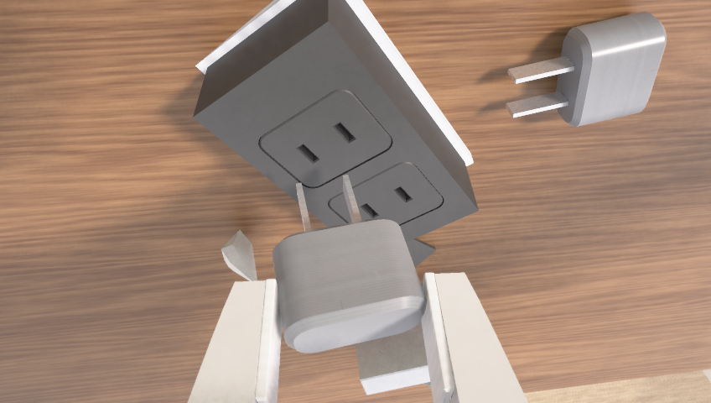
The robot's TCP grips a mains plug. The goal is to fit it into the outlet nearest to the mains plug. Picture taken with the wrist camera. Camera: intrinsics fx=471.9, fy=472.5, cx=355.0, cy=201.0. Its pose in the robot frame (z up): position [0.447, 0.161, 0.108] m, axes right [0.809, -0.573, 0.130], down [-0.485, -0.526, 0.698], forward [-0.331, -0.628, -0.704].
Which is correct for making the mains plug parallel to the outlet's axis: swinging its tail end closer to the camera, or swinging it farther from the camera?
closer
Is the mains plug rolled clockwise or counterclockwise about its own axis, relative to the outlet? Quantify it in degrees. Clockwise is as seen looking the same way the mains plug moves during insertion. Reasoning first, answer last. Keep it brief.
Across its tip, its midline runs from (296, 190) to (347, 181)
Matched to the outlet, that would run from (302, 198) to (343, 172)
So it's rolled about 35° clockwise
So: clockwise, 35 degrees
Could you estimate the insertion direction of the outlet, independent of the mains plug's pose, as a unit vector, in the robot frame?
[0.10, 0.00, -0.99]
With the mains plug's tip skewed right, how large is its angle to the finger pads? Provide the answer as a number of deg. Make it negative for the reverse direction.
-11
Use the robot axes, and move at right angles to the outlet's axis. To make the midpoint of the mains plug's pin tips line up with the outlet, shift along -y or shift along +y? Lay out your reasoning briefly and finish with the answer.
Move right ≈ 1.0 mm, along [0.79, -0.61, 0.08]
Move farther from the camera ≈ -6.0 mm, along [-0.61, -0.79, -0.06]
y: 1.0 × -0.61 + -6.0 × -0.79 = 4.1 mm
So: +y
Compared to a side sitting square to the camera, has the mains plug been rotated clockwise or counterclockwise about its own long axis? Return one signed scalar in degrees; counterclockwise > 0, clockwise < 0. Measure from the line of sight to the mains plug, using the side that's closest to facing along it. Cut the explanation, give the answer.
-6
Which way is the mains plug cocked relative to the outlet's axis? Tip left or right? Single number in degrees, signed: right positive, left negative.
-11
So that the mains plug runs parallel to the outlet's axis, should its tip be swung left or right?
right
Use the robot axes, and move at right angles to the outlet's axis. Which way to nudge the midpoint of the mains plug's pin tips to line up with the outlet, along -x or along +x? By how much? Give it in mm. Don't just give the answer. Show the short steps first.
Move right ≈ 1.0 mm, along [0.79, -0.61, 0.08]
Move farther from the camera ≈ -6.0 mm, along [-0.61, -0.79, -0.06]
x: 1.0 × 0.79 + -6.0 × -0.61 = 4.4 mm
So: +x, 4.4 mm
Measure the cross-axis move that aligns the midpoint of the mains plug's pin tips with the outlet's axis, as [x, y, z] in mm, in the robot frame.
[4.5, 4.2, 0.5]
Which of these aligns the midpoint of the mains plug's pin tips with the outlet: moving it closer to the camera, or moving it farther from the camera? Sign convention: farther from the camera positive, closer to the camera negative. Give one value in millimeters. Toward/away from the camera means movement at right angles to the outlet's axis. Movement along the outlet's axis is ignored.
-6.0
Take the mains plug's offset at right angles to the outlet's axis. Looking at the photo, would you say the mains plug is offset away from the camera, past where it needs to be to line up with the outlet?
Yes
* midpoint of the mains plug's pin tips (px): (322, 185)
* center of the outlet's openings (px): (326, 143)
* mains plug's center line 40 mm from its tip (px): (356, 319)
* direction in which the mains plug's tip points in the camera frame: [-0.23, -0.76, 0.61]
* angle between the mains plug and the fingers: 11 degrees
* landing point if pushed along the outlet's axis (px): (322, 159)
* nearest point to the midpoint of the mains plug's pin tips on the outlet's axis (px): (326, 169)
